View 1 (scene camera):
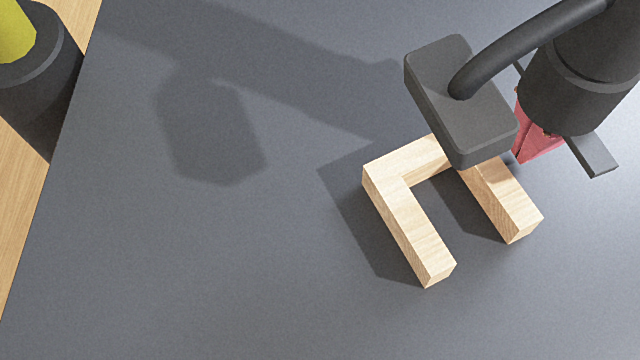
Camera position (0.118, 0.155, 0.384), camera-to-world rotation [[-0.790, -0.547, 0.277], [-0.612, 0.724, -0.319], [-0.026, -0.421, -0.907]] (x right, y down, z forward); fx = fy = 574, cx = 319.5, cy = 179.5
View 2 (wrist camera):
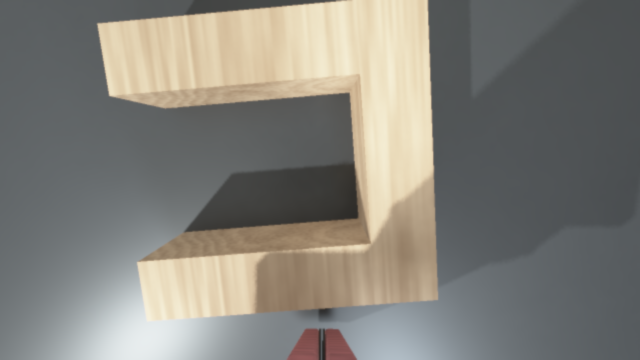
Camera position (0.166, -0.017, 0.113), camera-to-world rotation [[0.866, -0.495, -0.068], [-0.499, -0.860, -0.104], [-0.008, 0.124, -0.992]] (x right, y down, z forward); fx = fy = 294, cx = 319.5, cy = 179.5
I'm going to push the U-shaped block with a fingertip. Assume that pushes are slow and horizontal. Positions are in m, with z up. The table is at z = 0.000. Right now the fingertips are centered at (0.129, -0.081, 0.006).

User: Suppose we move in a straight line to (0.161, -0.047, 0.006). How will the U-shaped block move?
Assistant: It slides, and turns counterclockwise by about 5° (seen from above).

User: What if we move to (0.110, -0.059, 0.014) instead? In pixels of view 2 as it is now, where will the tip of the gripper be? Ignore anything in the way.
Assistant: (246, 324)
